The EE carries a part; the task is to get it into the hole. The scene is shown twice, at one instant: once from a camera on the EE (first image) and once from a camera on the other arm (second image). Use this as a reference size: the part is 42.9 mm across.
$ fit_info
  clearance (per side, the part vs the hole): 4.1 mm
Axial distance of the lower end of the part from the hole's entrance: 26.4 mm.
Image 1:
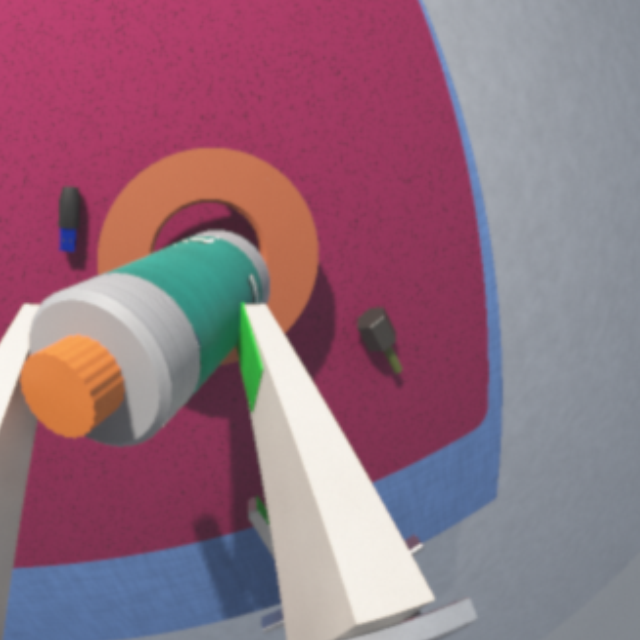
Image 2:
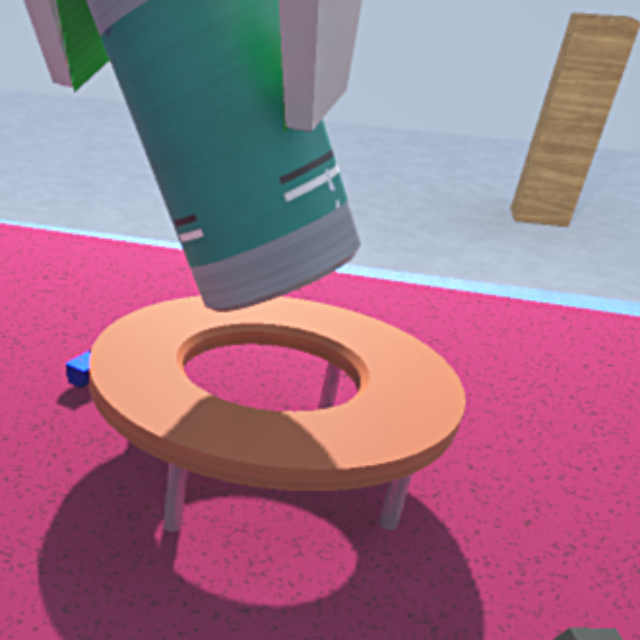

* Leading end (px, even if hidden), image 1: x=220, y=281
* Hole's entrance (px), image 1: x=209, y=258
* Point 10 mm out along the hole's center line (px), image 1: x=212, y=262
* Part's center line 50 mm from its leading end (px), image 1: x=164, y=323
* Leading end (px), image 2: x=282, y=281
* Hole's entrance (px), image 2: x=272, y=363
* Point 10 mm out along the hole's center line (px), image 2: x=277, y=331
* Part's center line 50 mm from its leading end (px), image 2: x=215, y=89
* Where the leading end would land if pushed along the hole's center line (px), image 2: x=268, y=370
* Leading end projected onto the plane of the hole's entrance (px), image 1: x=211, y=268
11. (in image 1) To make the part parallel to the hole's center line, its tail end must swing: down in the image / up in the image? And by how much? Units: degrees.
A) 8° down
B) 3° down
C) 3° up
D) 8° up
C
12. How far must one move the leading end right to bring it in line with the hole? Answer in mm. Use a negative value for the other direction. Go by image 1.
-1.1
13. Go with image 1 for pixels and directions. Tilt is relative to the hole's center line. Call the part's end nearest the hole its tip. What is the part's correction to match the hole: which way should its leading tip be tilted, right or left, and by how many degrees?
Left, 30 degrees
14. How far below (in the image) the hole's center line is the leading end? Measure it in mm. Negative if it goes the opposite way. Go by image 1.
+4.7
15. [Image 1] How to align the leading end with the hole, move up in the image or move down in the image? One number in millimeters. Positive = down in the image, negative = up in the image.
-4.7
